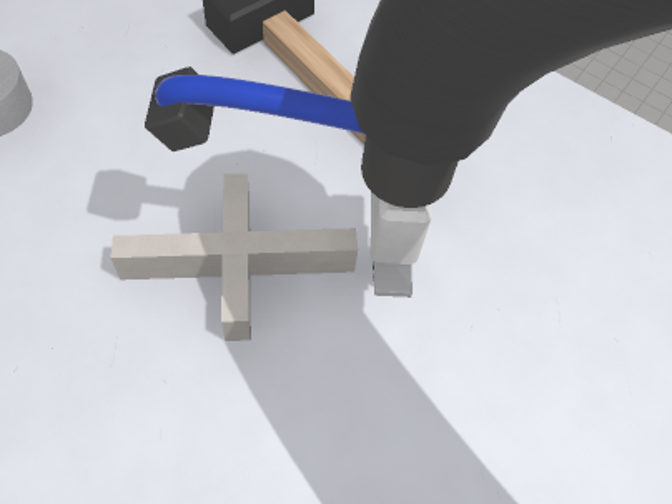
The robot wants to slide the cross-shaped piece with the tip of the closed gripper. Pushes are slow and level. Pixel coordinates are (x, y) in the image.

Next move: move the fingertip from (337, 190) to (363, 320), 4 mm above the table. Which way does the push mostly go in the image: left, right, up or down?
down

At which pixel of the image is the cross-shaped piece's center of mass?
(236, 254)

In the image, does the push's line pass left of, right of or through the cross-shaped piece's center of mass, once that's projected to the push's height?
Right of it

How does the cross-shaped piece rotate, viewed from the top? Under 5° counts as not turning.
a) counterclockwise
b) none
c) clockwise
c
